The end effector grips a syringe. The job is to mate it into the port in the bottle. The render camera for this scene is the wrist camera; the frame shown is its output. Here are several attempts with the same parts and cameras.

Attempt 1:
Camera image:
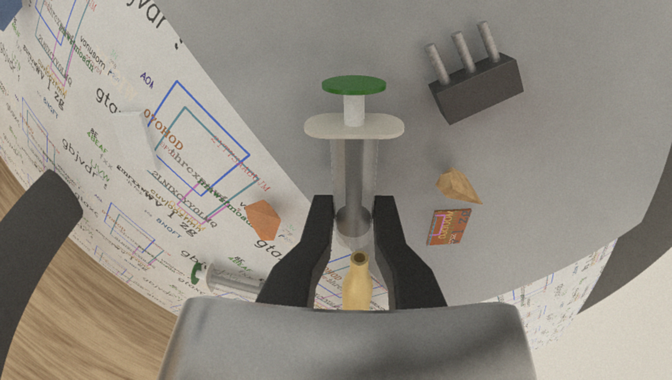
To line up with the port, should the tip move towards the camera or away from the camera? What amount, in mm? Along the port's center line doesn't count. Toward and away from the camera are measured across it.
2.1 mm away

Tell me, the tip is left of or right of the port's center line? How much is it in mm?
3.9 mm left

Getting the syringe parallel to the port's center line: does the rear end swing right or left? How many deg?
0°

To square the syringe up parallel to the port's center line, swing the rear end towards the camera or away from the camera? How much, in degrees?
2° towards
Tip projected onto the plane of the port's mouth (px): [352, 260]
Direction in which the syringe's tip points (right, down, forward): [0.04, 0.78, 0.62]
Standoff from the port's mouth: 10.1 mm

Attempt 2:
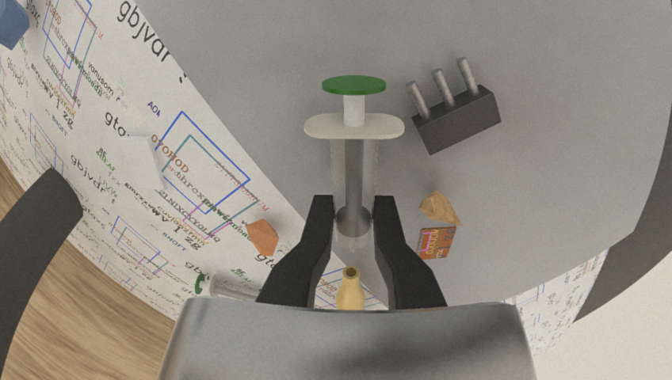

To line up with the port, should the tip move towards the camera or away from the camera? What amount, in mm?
3.0 mm away

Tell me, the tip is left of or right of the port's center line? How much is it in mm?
0.8 mm right

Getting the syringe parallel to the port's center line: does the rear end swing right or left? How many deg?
0°

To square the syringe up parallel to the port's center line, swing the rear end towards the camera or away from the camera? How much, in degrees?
0°
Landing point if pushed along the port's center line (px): [352, 276]
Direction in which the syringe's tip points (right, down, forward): [0.04, 0.78, 0.62]
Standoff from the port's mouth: 26.5 mm
